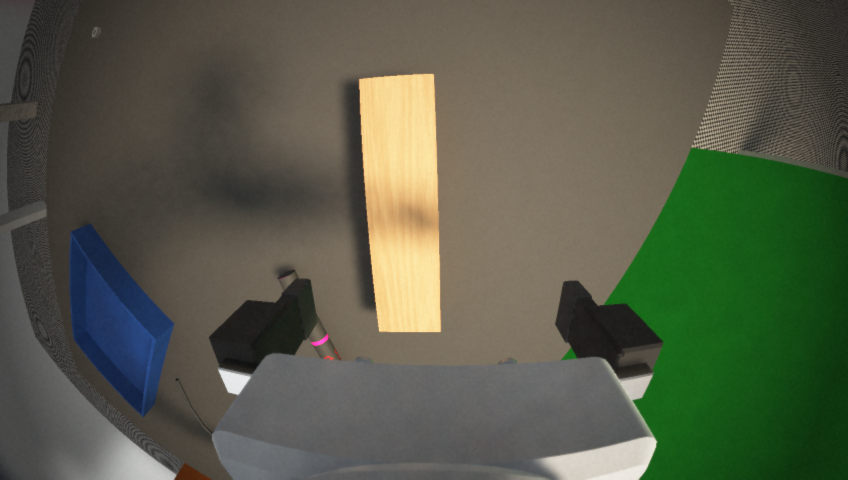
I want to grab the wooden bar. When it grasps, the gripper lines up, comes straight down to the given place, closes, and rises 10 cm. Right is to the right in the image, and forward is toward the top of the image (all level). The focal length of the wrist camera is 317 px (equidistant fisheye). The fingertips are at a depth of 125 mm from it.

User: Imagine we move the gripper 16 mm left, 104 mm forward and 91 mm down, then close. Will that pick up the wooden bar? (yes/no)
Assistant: yes

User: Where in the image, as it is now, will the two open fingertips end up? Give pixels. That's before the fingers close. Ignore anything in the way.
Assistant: (333, 84) and (494, 80)

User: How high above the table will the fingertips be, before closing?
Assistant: 15 mm

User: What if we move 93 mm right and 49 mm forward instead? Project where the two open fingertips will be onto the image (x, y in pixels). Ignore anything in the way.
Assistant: (550, 185) and (727, 201)

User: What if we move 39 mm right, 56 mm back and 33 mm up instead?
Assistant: (402, 455) and (625, 435)

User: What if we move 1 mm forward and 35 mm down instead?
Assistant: (337, 267) and (536, 268)

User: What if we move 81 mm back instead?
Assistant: (341, 425) and (526, 427)
